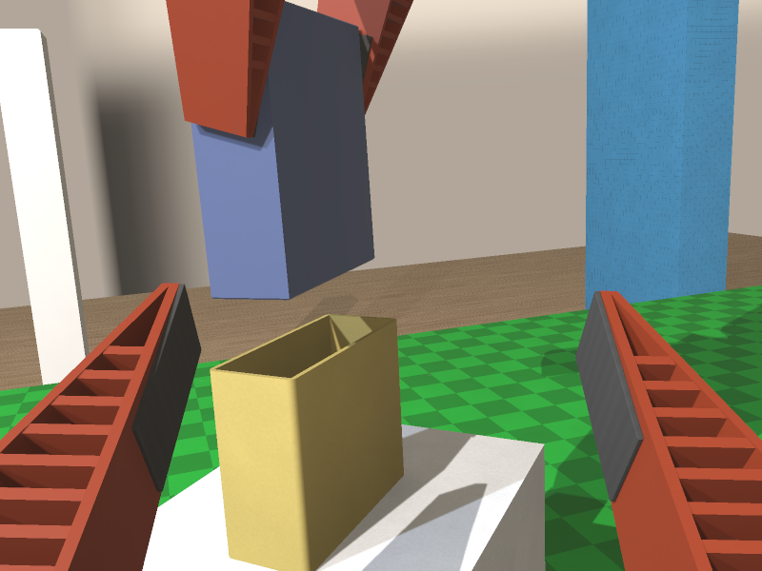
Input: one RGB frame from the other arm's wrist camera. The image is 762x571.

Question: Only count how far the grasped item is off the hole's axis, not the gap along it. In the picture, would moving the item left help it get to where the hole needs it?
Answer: No
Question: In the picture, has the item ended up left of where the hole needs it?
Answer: Yes
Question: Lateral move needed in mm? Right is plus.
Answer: 1.6 mm
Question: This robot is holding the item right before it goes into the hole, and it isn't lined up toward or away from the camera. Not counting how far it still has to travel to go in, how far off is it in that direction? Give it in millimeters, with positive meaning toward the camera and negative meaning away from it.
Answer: -4.3 mm
